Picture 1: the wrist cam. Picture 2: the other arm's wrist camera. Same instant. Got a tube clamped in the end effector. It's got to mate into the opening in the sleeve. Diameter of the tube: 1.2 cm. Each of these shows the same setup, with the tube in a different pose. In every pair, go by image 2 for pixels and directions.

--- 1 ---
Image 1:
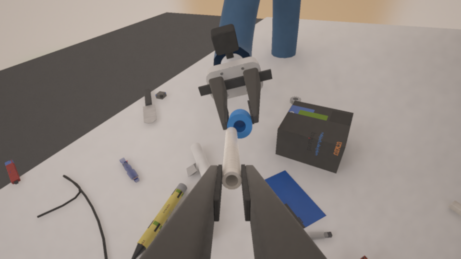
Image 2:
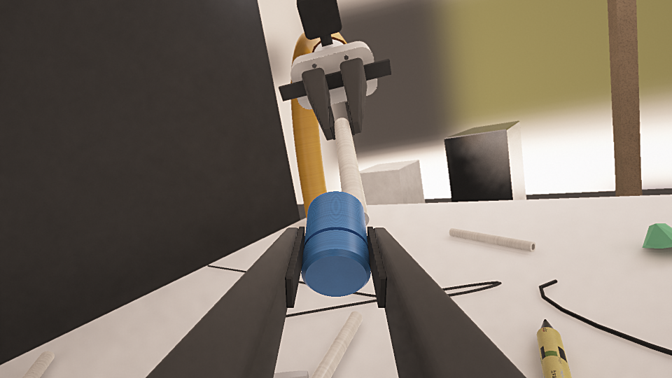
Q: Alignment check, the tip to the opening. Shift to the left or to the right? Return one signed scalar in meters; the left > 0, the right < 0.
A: 0.010

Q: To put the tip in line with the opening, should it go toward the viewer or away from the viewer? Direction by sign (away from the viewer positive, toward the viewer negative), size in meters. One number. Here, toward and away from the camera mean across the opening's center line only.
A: -0.005
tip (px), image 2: [357, 220]
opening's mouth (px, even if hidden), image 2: [335, 214]
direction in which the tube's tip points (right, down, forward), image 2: [0.05, 0.57, -0.82]

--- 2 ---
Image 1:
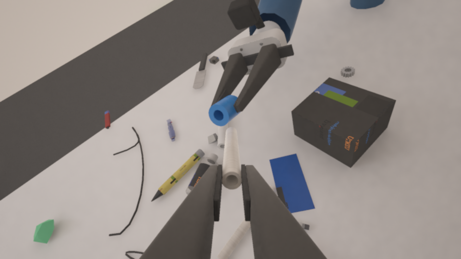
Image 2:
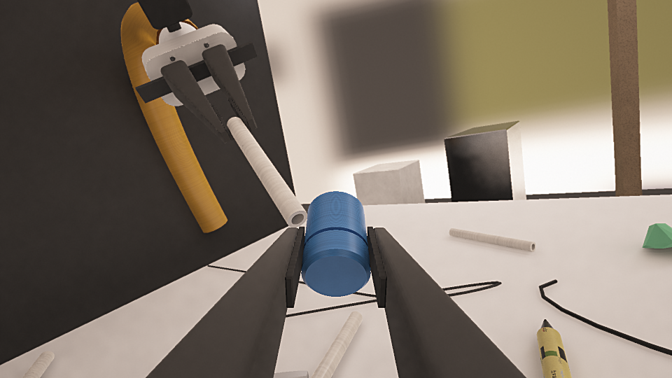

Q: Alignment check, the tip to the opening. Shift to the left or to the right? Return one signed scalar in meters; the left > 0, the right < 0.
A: -0.019

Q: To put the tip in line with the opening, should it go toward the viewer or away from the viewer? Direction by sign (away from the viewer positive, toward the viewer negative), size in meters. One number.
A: -0.018
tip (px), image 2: [297, 219]
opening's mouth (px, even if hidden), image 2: [335, 214]
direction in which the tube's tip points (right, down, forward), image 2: [0.50, 0.58, -0.65]

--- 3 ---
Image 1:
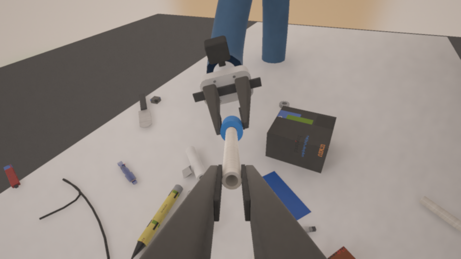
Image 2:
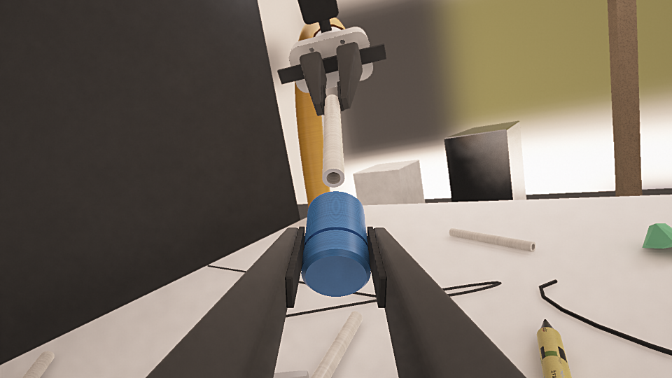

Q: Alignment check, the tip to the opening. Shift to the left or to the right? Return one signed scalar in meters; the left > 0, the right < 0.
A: -0.001

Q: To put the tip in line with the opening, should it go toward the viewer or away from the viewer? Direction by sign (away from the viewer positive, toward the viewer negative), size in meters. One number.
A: 0.005
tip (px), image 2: [333, 178]
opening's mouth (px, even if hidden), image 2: [335, 214]
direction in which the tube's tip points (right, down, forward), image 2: [0.02, 0.57, -0.82]

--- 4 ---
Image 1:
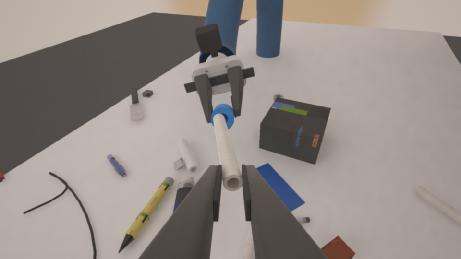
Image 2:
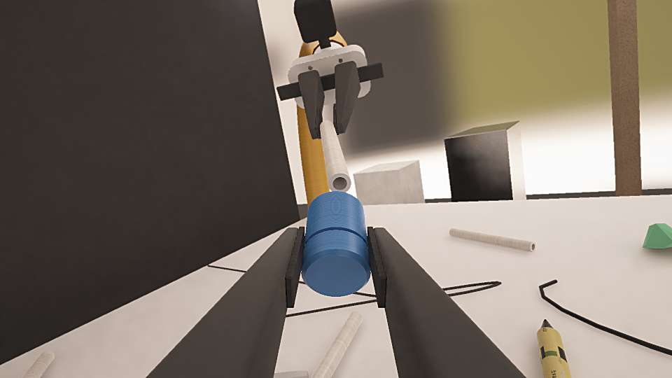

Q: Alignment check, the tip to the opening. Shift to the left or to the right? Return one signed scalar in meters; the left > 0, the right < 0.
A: 0.002

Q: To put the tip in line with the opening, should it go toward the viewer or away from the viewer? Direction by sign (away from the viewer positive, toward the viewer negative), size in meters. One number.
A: 0.004
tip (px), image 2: [339, 183]
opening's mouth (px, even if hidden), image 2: [335, 214]
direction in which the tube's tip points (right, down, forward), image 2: [0.08, 0.42, -0.90]

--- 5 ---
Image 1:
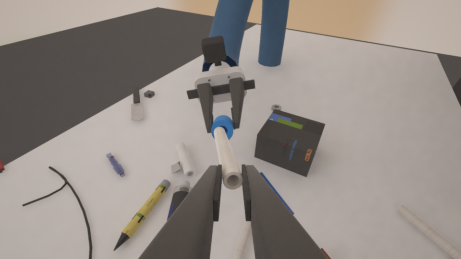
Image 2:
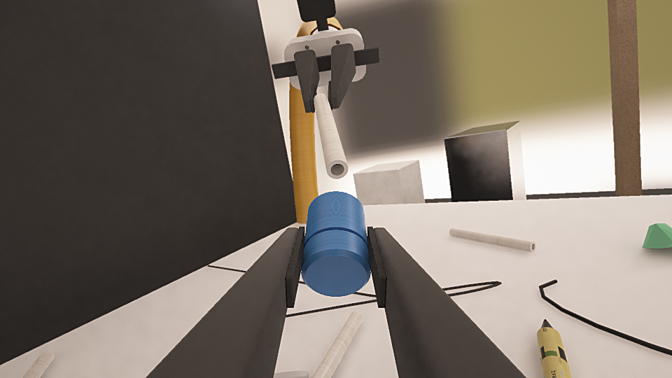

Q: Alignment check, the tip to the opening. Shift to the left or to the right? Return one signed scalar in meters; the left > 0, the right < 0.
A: 0.001

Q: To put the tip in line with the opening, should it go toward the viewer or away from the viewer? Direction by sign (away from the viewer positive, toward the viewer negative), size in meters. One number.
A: 0.006
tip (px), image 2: [337, 169]
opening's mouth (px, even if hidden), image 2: [335, 214]
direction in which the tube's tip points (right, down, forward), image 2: [0.12, 0.55, -0.83]

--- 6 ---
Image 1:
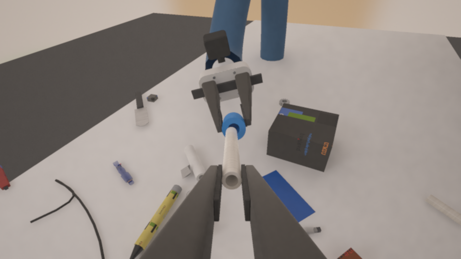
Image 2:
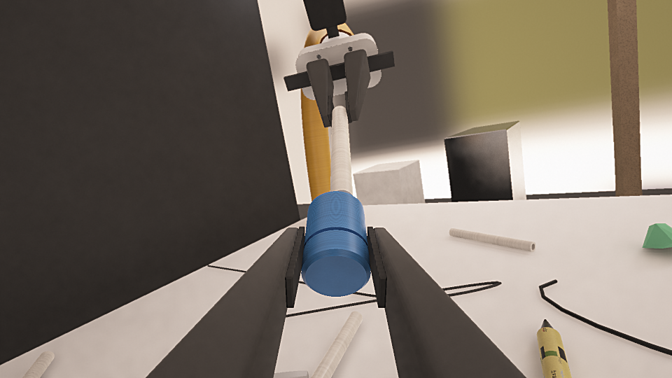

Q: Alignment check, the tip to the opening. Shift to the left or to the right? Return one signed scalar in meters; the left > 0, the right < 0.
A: 0.003

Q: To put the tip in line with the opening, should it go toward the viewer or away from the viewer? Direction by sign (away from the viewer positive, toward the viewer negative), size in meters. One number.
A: 0.000
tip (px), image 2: [341, 199]
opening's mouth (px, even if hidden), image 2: [335, 214]
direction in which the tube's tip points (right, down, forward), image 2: [0.00, 0.57, -0.82]
